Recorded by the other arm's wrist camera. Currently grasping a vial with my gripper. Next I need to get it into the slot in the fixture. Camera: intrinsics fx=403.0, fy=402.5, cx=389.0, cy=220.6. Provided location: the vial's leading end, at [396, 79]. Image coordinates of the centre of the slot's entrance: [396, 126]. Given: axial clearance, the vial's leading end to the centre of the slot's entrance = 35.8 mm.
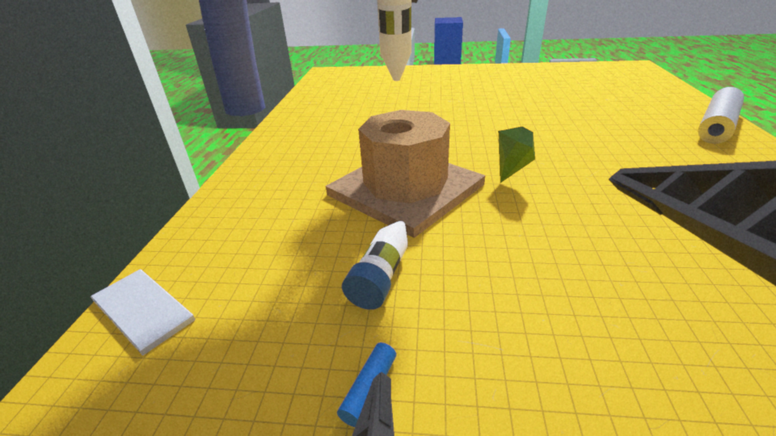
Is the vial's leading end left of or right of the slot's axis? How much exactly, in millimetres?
1.7 mm right
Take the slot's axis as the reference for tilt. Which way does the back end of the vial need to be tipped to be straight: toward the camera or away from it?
The back end needs to be tipped away from the camera.
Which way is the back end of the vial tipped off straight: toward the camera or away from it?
The back end is tipped toward the camera.
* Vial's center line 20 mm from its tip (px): [395, 51]
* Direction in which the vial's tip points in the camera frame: [0.04, 0.74, 0.68]
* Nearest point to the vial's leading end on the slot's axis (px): [394, 79]
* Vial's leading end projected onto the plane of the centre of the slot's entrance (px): [398, 126]
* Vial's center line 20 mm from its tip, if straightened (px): [395, 50]
